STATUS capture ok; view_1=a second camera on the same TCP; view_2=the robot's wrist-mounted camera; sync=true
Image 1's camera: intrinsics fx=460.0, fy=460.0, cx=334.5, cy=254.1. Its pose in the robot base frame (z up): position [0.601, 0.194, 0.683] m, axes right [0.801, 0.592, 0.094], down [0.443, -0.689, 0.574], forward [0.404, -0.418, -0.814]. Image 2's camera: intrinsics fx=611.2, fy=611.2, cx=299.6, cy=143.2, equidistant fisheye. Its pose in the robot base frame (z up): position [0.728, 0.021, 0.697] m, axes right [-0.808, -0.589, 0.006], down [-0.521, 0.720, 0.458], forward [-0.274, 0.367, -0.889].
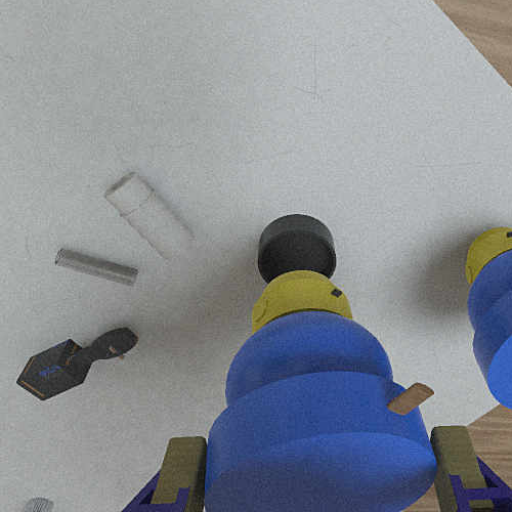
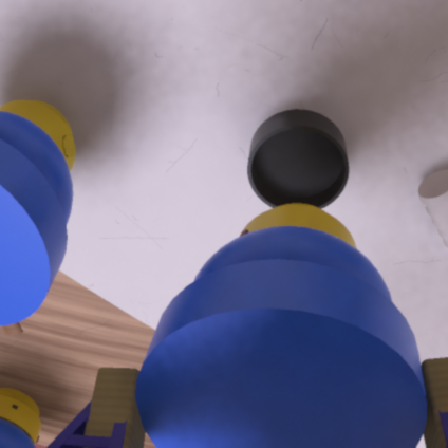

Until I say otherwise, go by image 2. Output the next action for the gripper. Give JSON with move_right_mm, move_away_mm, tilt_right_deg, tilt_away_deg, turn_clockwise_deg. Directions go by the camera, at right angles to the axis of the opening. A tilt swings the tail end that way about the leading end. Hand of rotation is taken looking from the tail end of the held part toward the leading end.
{"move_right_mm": 0.2, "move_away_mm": -6.7, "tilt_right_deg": 3, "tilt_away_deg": 5, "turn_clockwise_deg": 0}

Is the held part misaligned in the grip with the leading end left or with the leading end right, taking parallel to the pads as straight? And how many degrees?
Right, 6°
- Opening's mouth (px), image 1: (297, 263)
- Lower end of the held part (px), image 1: (299, 297)
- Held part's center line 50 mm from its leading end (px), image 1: (315, 424)
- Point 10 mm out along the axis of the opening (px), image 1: (298, 277)
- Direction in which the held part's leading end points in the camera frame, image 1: [-0.15, -0.64, 0.75]
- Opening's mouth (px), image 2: (298, 171)
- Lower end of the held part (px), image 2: (298, 243)
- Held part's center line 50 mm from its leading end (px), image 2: (285, 360)
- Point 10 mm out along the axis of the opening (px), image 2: (298, 187)
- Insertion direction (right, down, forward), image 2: [-0.01, -0.46, 0.89]
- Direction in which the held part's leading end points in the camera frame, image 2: [0.05, -0.37, 0.93]
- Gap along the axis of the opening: 30.2 mm
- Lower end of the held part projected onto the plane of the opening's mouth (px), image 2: (297, 189)
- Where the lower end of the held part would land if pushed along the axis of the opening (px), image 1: (297, 250)
